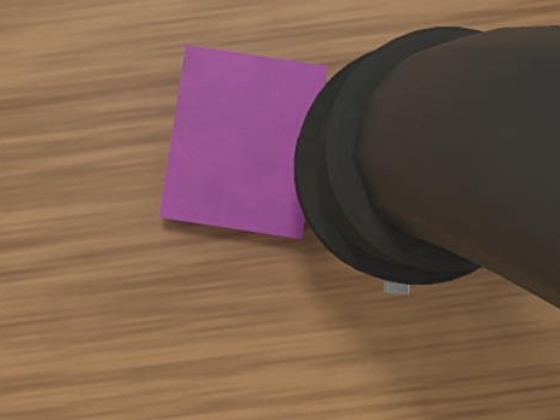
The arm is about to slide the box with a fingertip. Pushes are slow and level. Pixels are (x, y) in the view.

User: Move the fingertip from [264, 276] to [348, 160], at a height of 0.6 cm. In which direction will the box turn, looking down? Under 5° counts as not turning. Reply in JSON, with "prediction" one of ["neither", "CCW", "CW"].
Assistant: {"prediction": "CCW"}
